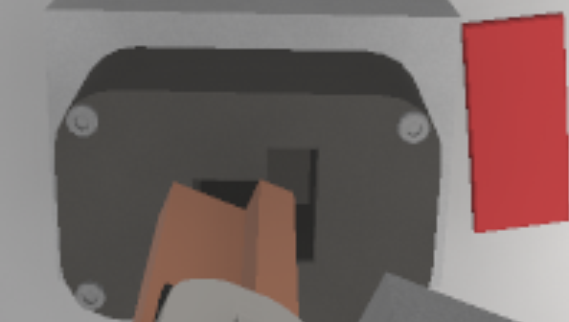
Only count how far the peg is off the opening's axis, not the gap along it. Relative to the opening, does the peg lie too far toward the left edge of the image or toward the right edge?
It lies too far toward the left edge.
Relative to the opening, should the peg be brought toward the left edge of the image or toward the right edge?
It should be brought toward the right edge.
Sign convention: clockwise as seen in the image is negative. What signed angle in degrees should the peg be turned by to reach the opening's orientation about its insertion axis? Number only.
22.0
